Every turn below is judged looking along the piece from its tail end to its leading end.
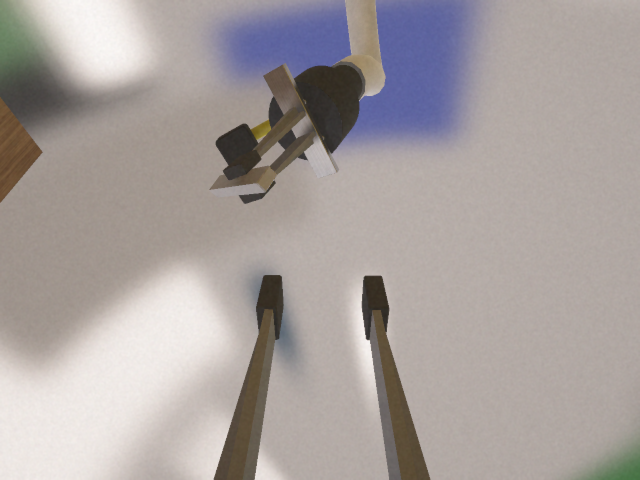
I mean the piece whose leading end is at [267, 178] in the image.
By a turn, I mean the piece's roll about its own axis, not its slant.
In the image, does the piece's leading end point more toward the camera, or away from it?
toward
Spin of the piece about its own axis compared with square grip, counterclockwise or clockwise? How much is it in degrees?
clockwise, 15°
